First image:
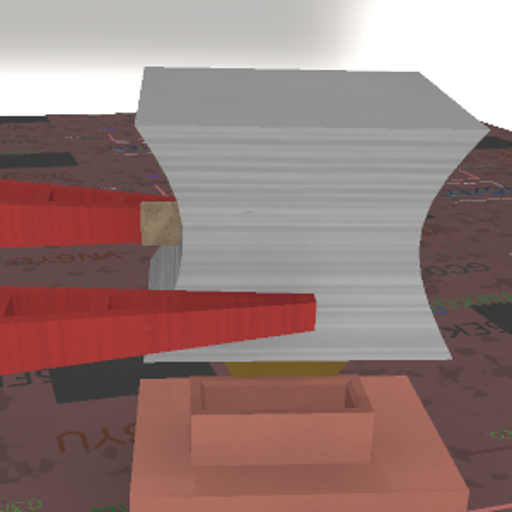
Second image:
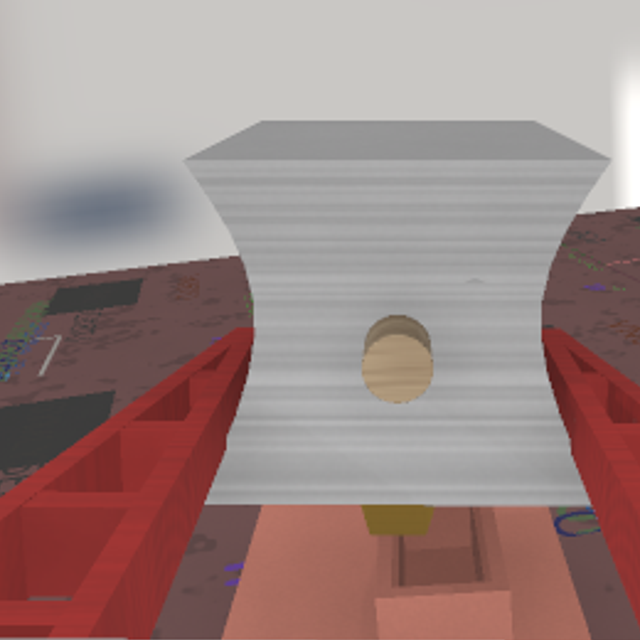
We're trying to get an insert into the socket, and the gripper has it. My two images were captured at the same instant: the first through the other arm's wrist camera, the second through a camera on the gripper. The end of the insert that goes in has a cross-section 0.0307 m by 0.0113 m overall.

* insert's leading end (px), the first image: [282, 367]
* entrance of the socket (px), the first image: [278, 393]
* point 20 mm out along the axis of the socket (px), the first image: [282, 306]
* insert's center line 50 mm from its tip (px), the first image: [295, 136]
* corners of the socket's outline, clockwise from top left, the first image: [204, 382], [346, 380], [356, 405], [206, 407]
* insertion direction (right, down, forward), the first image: [-0.03, 0.90, 0.44]
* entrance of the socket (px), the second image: [436, 519]
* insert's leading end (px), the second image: [398, 496]
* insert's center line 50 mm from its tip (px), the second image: [397, 186]
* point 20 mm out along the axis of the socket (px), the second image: [428, 400]
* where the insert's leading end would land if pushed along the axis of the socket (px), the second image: [399, 517]
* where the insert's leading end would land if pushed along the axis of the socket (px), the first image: [282, 381]
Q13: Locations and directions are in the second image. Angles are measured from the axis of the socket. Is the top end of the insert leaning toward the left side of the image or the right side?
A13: Right side
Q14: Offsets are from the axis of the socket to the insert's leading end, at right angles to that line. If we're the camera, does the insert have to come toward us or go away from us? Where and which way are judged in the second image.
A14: toward us
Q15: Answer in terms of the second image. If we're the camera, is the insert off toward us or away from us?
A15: away from us
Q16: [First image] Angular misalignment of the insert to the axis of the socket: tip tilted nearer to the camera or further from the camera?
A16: further
